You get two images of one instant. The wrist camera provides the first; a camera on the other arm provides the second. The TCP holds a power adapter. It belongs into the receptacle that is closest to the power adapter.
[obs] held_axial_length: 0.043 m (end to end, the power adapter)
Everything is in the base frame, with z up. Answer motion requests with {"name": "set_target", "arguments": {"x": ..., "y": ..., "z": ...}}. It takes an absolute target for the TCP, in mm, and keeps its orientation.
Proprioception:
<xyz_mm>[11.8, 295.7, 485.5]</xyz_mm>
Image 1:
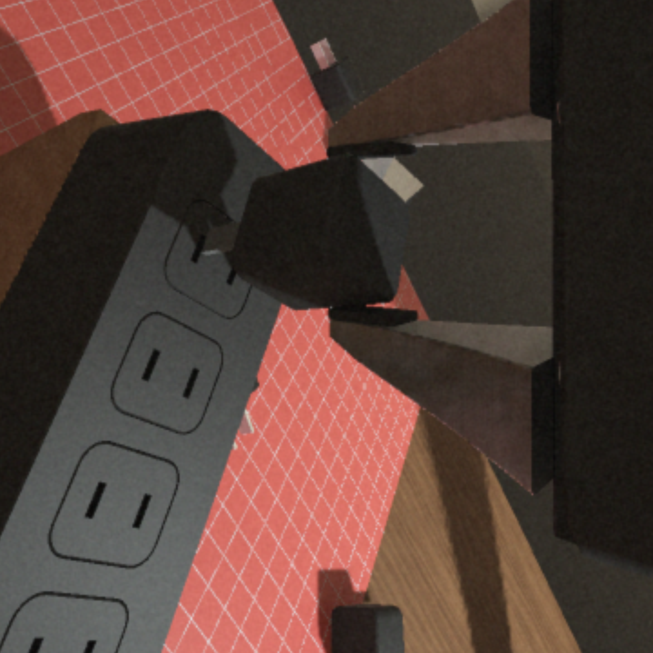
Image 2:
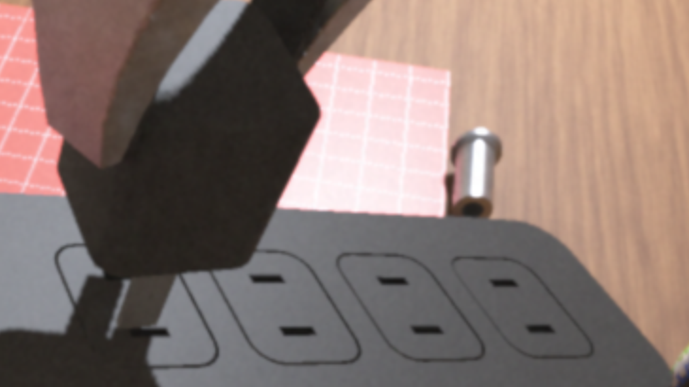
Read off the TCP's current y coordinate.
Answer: 295.7 mm
